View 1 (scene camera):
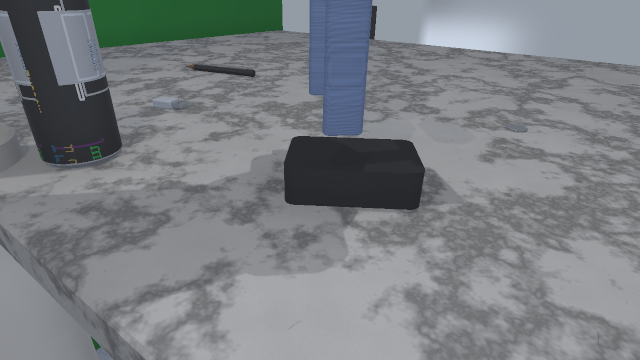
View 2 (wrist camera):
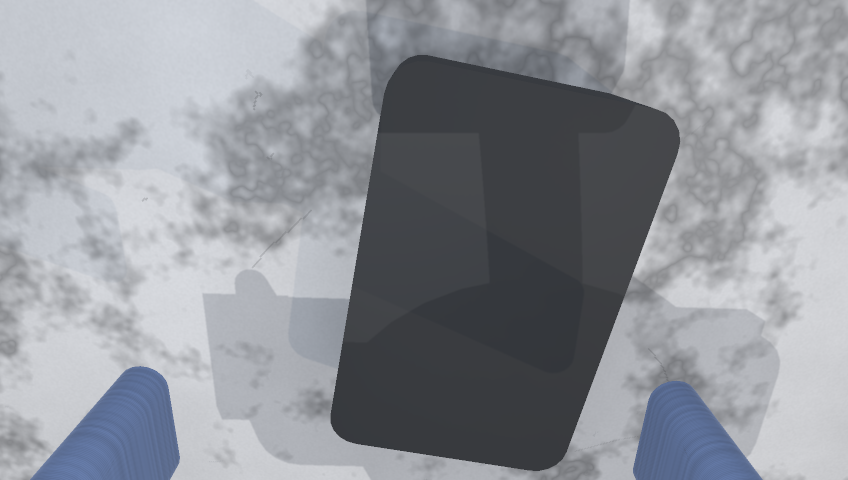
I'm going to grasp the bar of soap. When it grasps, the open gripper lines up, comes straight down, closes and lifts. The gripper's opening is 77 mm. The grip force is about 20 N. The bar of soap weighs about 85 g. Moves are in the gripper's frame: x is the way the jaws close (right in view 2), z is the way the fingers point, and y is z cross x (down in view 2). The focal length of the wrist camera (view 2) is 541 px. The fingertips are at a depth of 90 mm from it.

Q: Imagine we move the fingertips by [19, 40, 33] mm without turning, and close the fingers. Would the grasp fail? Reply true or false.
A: true

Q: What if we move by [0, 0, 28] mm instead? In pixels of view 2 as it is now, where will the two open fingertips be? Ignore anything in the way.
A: [232, 331] and [590, 341]

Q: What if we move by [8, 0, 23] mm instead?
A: [262, 344] and [634, 354]

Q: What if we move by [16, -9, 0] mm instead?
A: [271, 376] and [747, 389]

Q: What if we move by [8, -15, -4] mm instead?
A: [205, 357] and [717, 371]
